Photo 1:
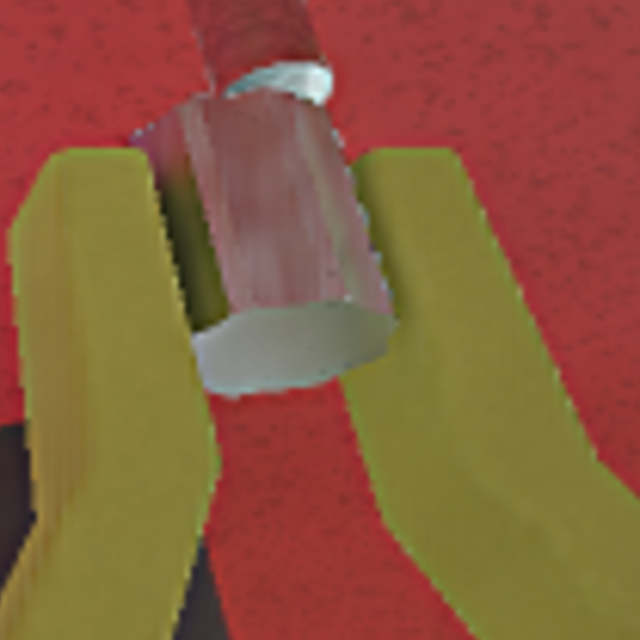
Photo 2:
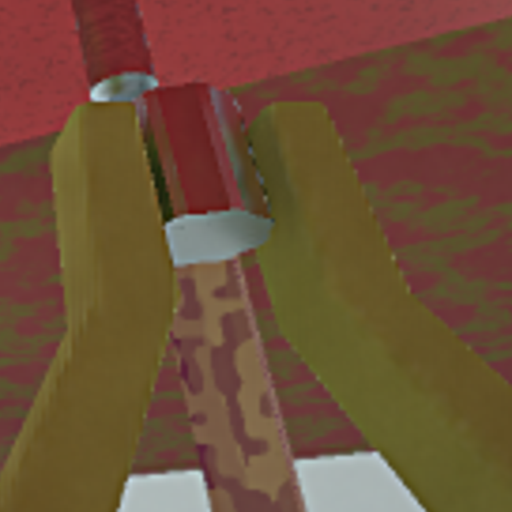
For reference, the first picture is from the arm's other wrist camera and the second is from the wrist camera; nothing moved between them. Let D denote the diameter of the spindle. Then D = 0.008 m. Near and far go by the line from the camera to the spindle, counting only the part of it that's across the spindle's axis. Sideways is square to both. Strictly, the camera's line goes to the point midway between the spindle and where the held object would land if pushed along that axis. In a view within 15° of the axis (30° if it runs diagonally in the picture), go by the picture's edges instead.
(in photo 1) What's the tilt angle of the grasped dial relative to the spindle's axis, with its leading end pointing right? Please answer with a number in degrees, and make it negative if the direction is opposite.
1
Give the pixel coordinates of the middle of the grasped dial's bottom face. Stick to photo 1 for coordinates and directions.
(221,142)
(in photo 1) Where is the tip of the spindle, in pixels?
(280,113)
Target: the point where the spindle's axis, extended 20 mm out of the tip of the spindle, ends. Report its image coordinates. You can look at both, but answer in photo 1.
(360,356)
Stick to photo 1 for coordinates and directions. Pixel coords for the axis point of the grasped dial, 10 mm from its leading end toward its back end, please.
(255,262)
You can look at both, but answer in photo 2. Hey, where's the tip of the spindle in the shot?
(126,101)
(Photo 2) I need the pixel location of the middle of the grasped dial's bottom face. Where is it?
(169,114)
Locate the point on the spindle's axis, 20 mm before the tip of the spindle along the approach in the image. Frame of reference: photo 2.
(161,251)
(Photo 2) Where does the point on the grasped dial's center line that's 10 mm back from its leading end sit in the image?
(189,186)
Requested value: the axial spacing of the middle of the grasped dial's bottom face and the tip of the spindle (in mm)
2.2
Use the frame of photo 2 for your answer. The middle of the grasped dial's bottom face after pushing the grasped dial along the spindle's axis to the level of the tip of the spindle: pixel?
(166,98)
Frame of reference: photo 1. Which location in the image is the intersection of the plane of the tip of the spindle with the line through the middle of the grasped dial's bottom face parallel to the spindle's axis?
(214,117)
